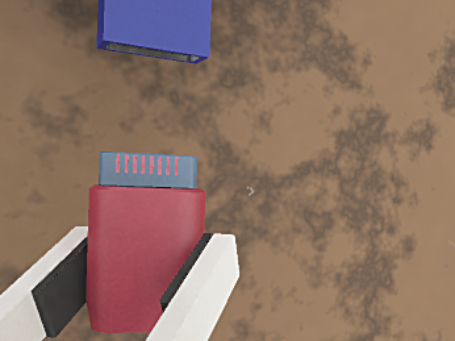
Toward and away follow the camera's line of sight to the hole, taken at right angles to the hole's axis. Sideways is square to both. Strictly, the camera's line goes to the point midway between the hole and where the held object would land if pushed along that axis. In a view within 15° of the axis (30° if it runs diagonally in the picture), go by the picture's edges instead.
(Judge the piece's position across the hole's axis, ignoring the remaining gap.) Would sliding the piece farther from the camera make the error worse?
No
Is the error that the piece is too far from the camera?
No
